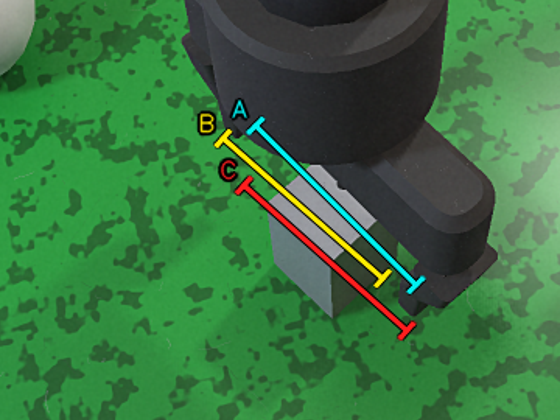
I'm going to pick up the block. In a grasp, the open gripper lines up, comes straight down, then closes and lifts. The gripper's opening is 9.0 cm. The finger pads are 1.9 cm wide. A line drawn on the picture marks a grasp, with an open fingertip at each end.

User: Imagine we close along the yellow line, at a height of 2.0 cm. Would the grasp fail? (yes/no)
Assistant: no
